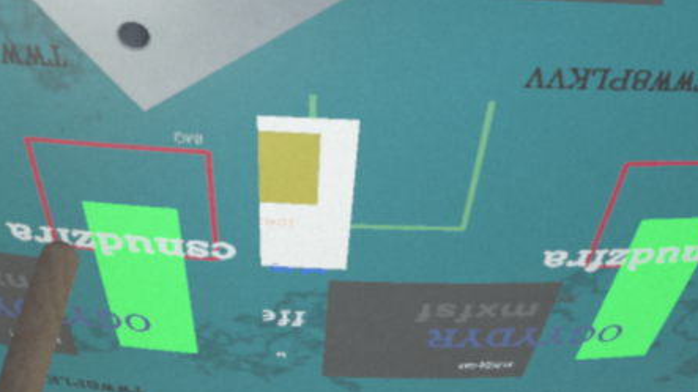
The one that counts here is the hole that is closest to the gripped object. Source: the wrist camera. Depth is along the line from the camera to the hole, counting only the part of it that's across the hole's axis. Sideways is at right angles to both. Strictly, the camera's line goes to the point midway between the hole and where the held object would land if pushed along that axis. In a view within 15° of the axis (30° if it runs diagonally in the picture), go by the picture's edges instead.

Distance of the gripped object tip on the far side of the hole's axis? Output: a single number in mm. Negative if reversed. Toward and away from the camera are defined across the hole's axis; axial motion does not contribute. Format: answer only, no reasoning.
0

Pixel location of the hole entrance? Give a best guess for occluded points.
(133, 36)

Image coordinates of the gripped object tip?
(64, 245)

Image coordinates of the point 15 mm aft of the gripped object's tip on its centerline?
(38, 325)

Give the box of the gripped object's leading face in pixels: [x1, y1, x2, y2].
[55, 239, 72, 251]

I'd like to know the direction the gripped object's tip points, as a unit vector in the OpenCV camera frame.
[0.03, -0.55, 0.83]

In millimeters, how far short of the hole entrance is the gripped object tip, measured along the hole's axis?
54 mm

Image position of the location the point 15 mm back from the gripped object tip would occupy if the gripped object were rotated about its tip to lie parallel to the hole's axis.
(38, 325)

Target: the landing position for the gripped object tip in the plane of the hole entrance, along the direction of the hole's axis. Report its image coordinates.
(136, 37)
